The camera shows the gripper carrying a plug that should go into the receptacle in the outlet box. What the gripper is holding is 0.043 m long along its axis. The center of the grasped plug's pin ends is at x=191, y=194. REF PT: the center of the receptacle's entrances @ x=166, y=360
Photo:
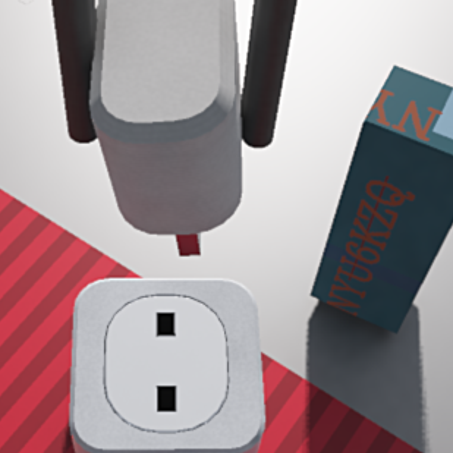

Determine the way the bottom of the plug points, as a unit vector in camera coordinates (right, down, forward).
[0.11, 0.44, 0.89]
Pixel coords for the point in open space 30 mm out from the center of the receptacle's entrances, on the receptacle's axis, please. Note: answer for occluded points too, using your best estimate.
x=167, y=303
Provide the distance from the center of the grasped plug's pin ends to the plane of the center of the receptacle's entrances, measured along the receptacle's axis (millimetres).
74.5
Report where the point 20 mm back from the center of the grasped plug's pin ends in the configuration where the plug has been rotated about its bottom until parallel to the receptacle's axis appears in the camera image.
x=195, y=122
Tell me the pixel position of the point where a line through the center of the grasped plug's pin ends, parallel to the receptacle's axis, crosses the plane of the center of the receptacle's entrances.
x=180, y=367
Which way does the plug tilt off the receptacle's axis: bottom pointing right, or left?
Right
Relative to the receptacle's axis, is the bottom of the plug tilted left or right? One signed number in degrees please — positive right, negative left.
8
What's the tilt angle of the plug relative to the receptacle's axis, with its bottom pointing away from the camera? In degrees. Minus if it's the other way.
1
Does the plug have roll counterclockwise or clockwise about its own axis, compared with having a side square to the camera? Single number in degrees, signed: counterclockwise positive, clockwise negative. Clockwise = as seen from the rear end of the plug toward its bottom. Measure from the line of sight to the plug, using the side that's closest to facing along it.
-8
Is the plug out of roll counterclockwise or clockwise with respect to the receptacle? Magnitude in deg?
2 deg clockwise
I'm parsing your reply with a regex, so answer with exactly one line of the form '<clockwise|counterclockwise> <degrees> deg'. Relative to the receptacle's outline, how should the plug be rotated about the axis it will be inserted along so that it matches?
counterclockwise 2 deg
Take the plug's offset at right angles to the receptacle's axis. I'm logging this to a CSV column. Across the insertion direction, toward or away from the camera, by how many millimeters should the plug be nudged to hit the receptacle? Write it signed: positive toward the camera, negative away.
-1.6
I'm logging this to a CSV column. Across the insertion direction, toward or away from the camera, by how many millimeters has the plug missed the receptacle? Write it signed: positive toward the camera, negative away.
1.6
